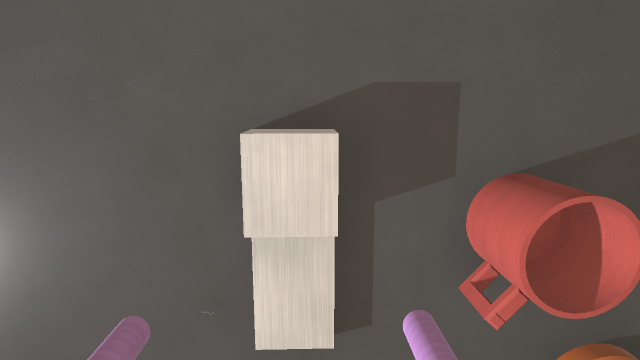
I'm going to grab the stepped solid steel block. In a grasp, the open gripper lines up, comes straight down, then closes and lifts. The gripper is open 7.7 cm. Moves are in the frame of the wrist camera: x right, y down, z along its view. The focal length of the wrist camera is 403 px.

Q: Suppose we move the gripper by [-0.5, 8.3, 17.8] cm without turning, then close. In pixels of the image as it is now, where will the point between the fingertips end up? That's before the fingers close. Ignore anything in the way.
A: [296, 351]

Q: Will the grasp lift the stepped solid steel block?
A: No
